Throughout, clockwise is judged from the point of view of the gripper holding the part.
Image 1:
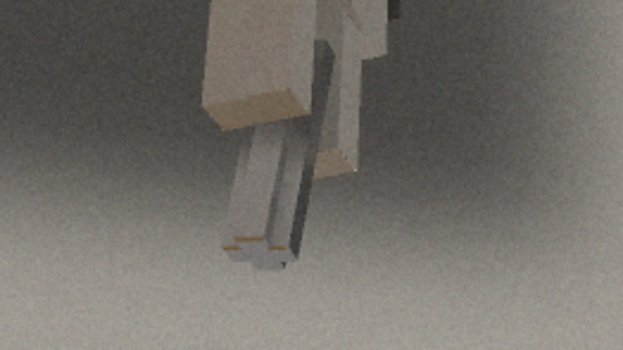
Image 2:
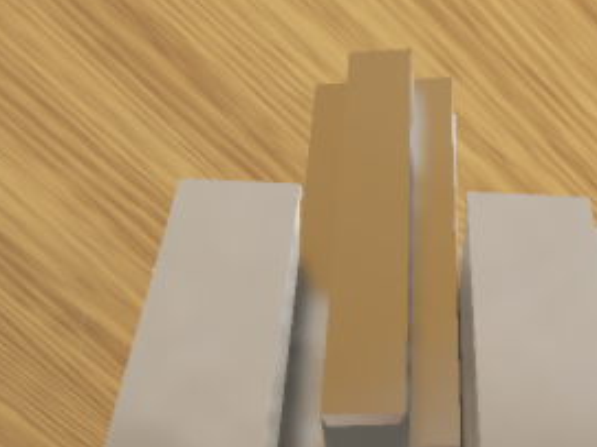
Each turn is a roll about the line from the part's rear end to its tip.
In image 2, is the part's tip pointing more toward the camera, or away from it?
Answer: away
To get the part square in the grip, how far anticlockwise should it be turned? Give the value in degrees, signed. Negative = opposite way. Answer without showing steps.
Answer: -7
